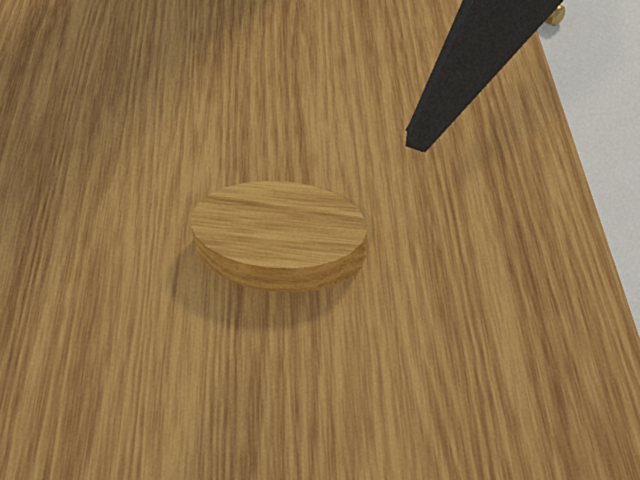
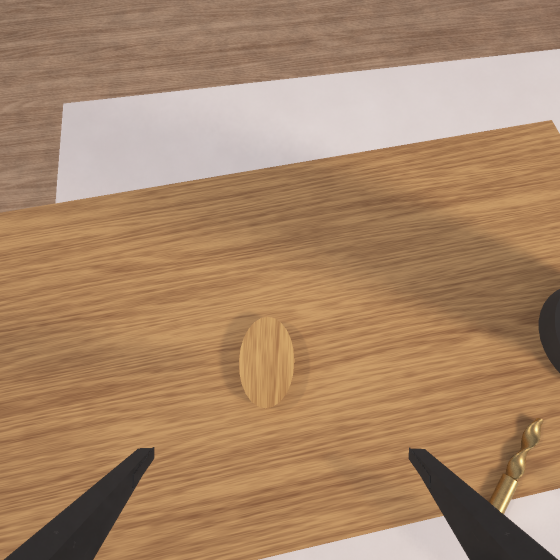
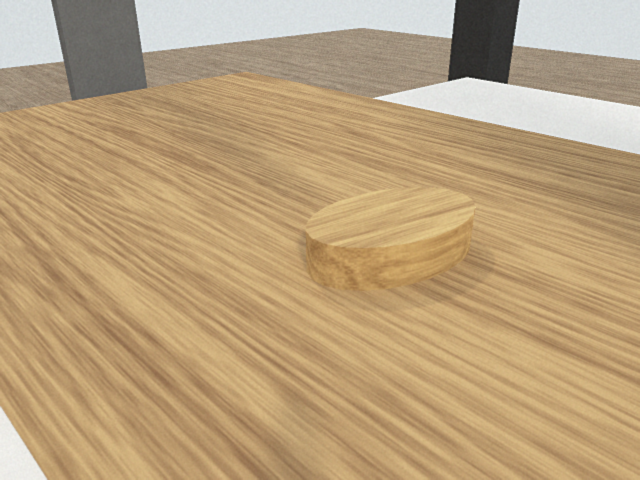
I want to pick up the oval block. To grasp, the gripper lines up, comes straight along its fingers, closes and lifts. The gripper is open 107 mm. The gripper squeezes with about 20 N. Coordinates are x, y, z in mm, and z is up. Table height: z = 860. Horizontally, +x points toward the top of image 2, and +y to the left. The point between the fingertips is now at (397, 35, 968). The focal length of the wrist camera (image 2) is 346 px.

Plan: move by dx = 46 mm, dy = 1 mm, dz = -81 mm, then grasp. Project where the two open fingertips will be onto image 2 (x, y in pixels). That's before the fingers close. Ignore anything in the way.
(202, 360) and (358, 360)

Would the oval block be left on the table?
Yes
